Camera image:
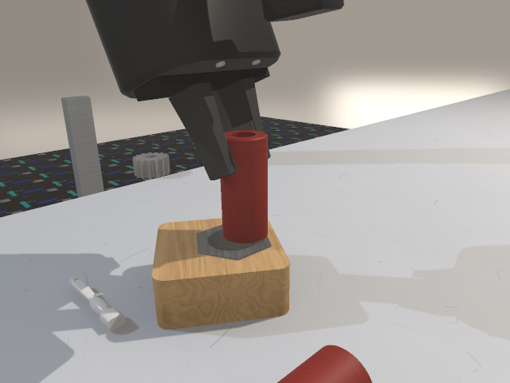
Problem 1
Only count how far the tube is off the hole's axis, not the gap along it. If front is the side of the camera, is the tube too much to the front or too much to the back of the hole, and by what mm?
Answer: Too much to the back, 3.1 mm.
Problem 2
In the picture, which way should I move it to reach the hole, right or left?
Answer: left
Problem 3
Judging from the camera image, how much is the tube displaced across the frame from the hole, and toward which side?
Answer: 8.1 mm toward the right
